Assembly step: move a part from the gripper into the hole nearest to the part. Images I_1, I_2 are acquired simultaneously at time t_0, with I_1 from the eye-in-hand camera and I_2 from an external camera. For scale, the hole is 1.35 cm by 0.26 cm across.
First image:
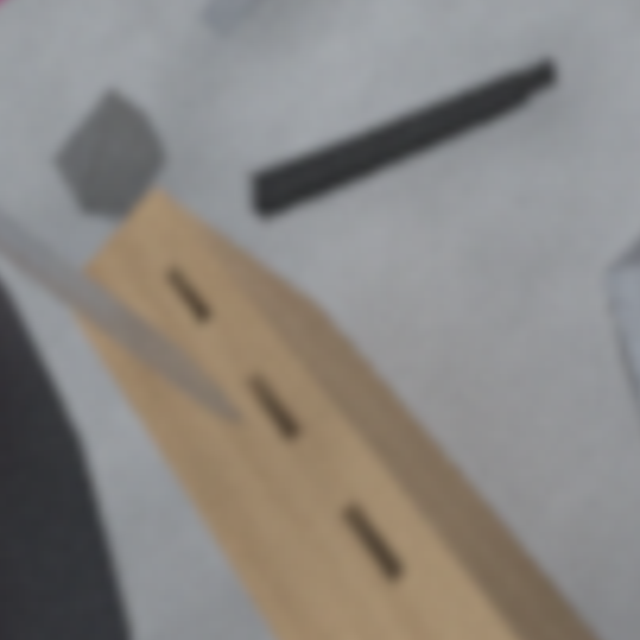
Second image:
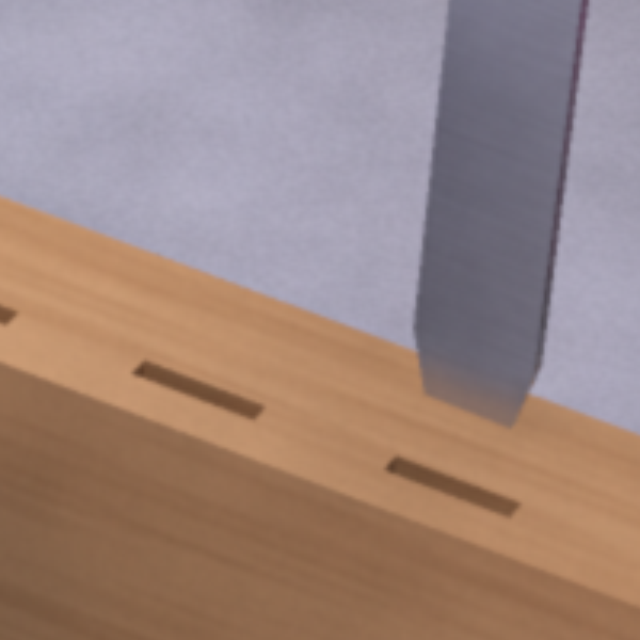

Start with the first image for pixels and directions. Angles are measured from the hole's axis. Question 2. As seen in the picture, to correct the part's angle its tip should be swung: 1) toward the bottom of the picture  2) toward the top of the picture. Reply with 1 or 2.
2
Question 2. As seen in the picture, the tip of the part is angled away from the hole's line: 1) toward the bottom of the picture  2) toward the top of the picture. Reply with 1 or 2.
1
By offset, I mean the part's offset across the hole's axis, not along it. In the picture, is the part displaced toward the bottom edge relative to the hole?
Yes
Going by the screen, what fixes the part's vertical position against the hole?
Bring it higher
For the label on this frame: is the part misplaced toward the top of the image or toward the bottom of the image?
Bottom
